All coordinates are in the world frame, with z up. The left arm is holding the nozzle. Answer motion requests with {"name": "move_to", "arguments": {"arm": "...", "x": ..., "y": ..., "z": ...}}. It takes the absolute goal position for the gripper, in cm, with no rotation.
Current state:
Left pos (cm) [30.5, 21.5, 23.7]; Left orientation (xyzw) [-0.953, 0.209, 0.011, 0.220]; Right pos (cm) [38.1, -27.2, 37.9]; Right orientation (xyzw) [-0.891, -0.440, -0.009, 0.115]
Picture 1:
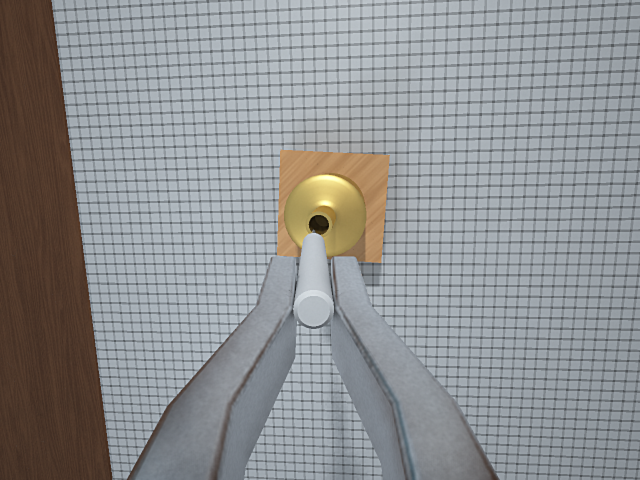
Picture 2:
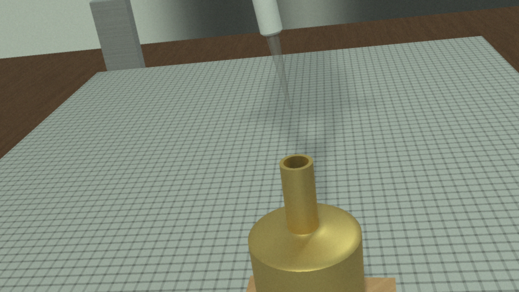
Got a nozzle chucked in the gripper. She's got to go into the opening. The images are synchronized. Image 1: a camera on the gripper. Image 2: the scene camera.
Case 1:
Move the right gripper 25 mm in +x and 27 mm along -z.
{"name": "move_to", "arguments": {"arm": "right", "x": 40.6, "y": -27.2, "z": 35.2}}
